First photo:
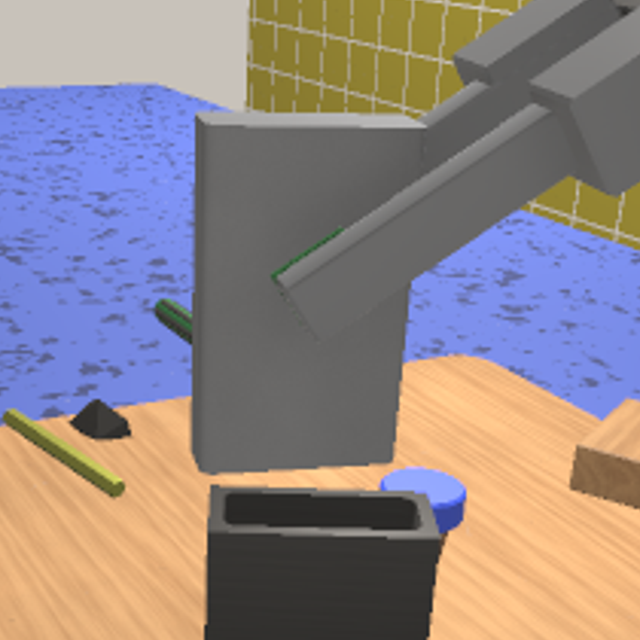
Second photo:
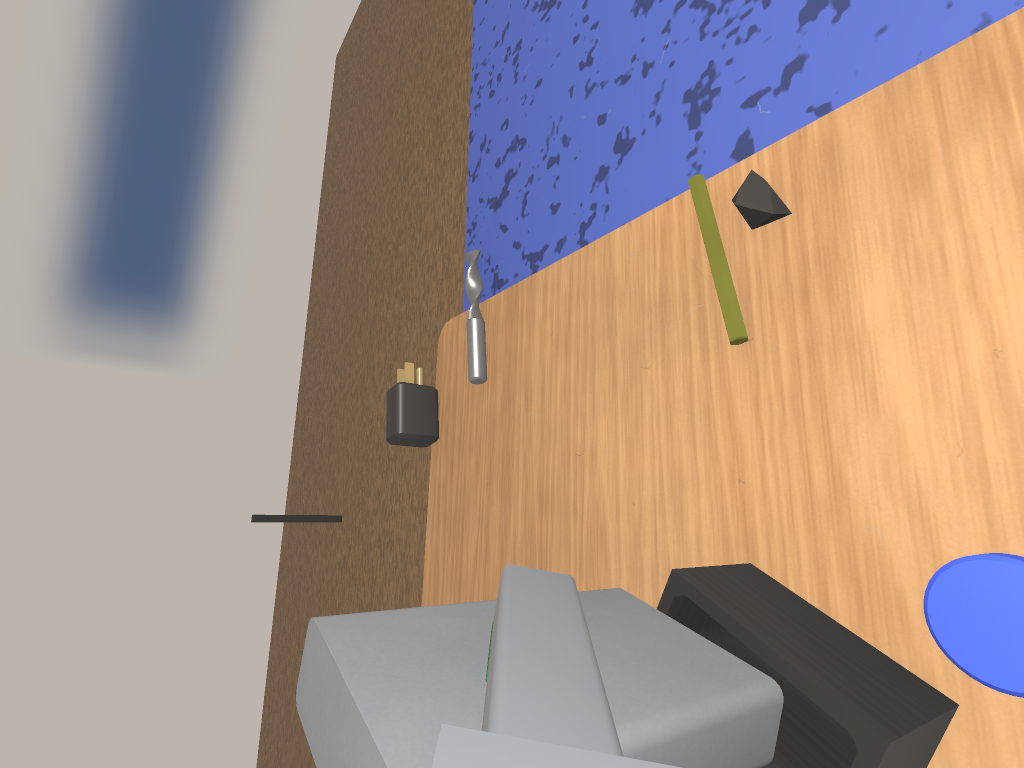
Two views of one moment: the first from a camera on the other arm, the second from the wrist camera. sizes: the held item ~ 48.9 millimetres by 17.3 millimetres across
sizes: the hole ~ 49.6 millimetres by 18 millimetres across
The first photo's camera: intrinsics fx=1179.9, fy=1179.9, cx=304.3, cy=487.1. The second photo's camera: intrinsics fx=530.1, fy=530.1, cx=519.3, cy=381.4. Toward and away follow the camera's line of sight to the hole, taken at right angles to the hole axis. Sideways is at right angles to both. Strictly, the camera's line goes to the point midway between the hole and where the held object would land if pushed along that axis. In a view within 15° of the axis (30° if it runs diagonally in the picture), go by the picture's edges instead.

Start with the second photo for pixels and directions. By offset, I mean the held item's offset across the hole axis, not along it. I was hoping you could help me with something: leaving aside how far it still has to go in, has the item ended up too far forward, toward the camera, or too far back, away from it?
back
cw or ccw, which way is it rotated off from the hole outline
ccw
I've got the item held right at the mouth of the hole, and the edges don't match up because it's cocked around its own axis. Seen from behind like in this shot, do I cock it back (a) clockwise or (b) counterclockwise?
a
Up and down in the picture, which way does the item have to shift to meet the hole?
Down
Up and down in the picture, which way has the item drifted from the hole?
Up
